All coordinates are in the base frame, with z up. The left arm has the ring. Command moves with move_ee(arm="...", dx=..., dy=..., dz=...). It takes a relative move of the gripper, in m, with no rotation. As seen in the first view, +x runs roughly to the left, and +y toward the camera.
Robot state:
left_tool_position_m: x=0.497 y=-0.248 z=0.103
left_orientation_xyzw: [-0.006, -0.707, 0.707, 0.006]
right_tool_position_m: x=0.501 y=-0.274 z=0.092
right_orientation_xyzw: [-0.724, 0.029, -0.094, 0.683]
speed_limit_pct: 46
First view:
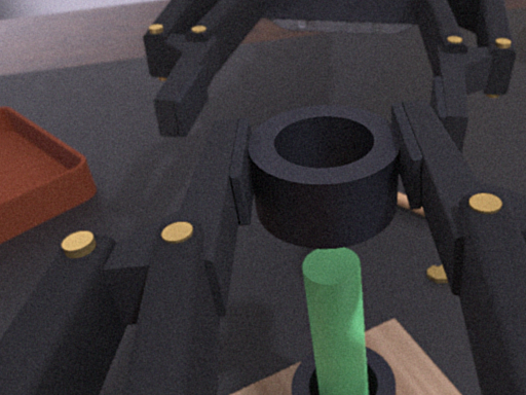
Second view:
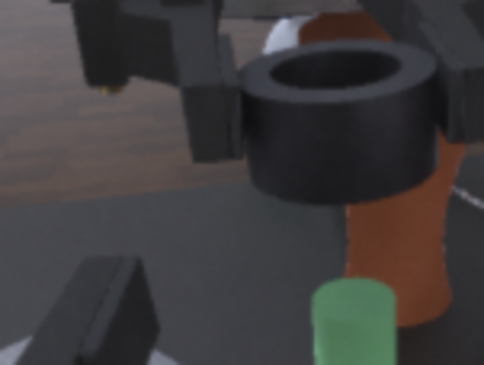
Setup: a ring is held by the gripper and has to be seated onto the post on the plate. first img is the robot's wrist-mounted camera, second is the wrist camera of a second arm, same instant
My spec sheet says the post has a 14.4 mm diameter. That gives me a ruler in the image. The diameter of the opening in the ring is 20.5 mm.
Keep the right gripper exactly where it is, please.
move_ee(arm="right", dx=0.000, dy=0.000, dz=0.000)

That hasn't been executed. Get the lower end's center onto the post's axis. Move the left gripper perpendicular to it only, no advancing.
move_ee(arm="left", dx=0.000, dy=-0.005, dz=0.000)
